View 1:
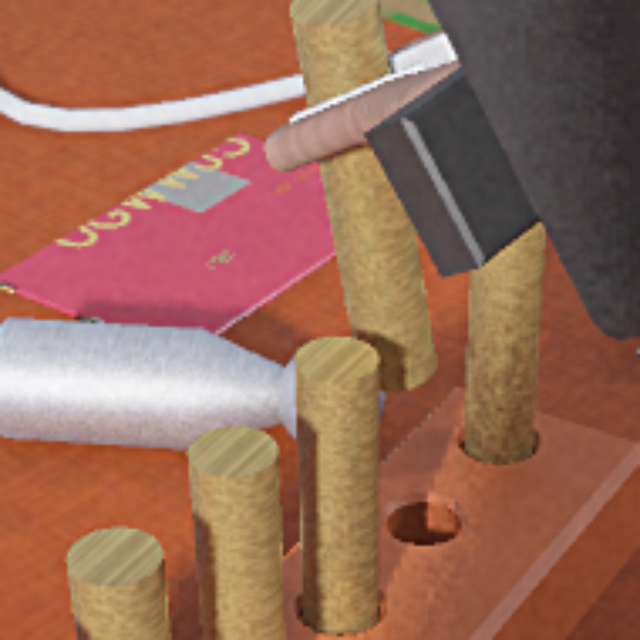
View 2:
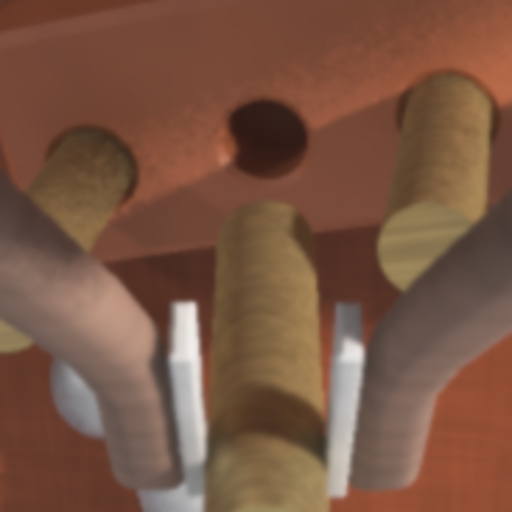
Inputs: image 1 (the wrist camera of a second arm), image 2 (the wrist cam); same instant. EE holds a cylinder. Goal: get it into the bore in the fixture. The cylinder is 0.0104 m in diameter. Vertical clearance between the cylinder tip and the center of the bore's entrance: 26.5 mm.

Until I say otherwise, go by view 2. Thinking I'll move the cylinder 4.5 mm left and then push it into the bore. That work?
No. Tilt the cylinder's tail end 9.4° left, pivoting on its tip. Then make that move, and slide it straight in.
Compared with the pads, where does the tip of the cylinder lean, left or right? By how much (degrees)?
0.0°
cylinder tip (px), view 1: [398, 368]
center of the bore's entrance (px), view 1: [424, 518]
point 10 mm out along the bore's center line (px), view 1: [424, 461]
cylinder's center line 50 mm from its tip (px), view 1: [336, 18]
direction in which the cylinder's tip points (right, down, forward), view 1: [0.15, 0.69, 0.71]
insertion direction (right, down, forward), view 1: [0.00, 0.75, 0.67]
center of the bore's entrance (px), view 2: [264, 142]
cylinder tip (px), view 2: [265, 242]
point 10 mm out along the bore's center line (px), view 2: [251, 172]
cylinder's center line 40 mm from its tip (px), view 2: [265, 465]
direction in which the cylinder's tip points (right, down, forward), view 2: [0.00, -0.65, 0.76]
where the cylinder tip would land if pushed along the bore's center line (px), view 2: [298, 154]
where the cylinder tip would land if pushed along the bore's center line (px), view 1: [397, 528]
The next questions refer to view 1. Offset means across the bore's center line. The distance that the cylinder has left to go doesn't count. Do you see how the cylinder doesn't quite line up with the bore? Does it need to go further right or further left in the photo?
It needs to go further right.
